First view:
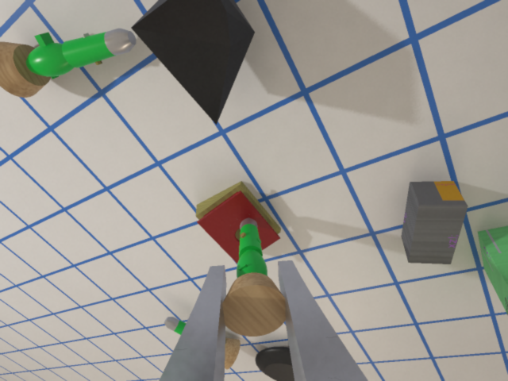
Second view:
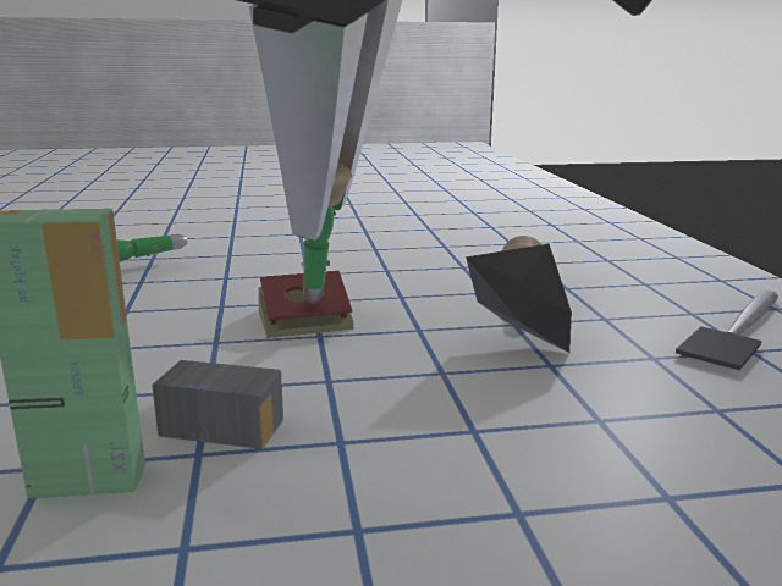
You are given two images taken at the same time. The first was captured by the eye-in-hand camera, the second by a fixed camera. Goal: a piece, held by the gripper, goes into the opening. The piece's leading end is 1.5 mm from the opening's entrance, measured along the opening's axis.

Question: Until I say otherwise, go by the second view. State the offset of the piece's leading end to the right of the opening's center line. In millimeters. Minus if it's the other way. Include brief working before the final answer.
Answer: Tip at (312, 300), opening at (297, 294)
Gap along the axis ≈ 1.5 mm
Pushed straight in, it lands at (312, 302)
Its miss has a component of 16.0 px right
Scale that way ≈ 1.88 px/mm
Offset = 16.0 / 1.88 = 8.5 mm
Answer: 8.5

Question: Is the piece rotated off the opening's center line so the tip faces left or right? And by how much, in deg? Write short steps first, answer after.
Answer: Tip at (312, 300)
30 mm back along its center line: (315, 253)
If it were straight, that would be at (314, 255)
The difference has a component of 1.1 px right
At about 1.98 px/mm, that's 1.1 / 1.98 = 0.6 mm
Its rear end leans asin(0.6 / 30) = 1° that way, so its tip points left
Answer: 1 degree left

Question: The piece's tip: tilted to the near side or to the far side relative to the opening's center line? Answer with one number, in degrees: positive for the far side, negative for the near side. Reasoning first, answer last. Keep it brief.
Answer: Tip at (312, 300)
30 mm back along its center line: (315, 253)
If it were straight, that would be at (314, 255)
The difference has a component of 1.5 px to the far side
At about 1.16 px/mm, that's 1.5 / 1.16 = 1.3 mm
Its rear end leans asin(1.3 / 30) = 2° that way, so its tip points to the near side
Answer: -2

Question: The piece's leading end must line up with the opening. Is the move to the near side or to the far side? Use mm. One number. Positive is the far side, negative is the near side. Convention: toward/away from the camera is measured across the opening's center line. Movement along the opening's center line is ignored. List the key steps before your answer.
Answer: The second view: tip at (312, 300), opening at (297, 294)
The first view: tip at (248, 222), opening at (244, 235)
Let g be the gap along the axis, d the offset away from the second view's camera, and s the offset to the right in the second view
s ≈ 8.5 mm
In the second view it looks -3.3 mm out along the axis: 0.77 g + 0.63 d - 0.01 s = -3.3
In the first view it looks 3.5 mm across the axis (right is positive): -0.94 d - 0.34 s = 3.5
Solving: g = 1.4 mm, d = -6.8 mm
Answer: 6.8

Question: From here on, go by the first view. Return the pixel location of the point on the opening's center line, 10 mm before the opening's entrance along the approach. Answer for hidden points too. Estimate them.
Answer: (245, 243)

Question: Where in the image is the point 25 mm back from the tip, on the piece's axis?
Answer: (250, 244)

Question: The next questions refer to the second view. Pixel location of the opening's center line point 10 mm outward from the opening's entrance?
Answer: (297, 279)

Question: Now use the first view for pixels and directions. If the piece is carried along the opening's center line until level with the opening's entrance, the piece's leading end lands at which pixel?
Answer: (248, 221)
